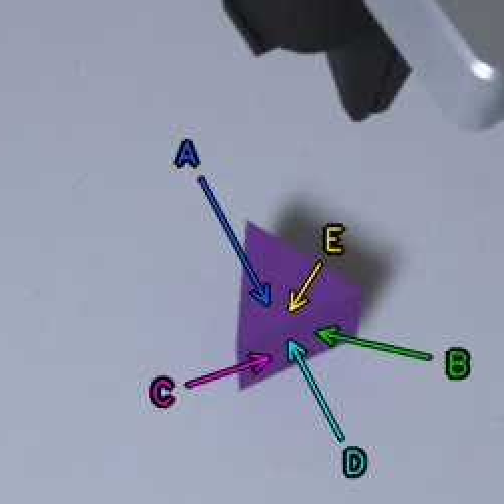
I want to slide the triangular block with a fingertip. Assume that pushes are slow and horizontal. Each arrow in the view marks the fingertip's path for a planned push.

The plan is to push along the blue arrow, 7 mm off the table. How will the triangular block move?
It slides along with almost no turn.

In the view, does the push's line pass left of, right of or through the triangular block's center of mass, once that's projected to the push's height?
Through it

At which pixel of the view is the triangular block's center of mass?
(281, 309)

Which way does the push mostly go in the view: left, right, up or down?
down

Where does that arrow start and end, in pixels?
From (200, 178) to (267, 303)
